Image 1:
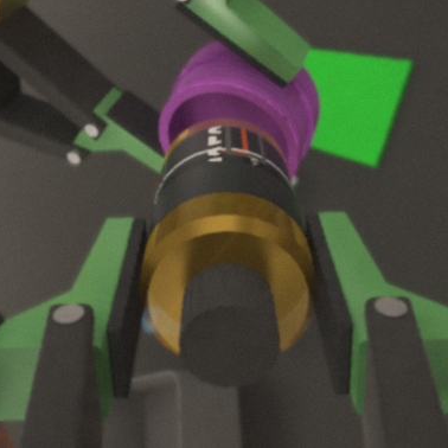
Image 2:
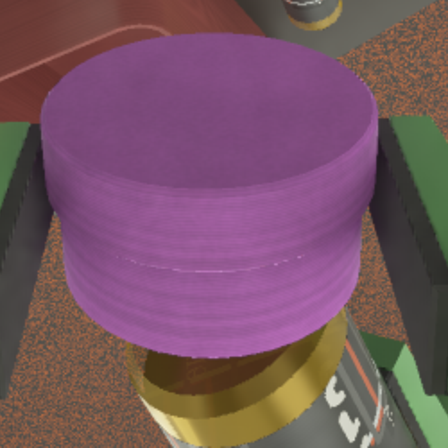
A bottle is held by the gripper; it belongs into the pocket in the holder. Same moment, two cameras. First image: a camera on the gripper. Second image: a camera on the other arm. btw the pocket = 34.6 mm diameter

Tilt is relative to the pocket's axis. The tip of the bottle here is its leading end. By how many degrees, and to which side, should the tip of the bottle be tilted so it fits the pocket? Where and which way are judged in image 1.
10.7° to the right
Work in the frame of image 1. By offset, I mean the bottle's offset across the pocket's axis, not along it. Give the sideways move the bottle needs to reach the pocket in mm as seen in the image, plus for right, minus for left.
-2.7 mm
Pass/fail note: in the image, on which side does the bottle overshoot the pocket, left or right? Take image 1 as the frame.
Right
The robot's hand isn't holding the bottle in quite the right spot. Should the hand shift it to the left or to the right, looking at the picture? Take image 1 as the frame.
It should shift it to the left.
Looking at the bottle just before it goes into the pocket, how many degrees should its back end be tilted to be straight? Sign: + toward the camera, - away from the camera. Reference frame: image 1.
-21.1°
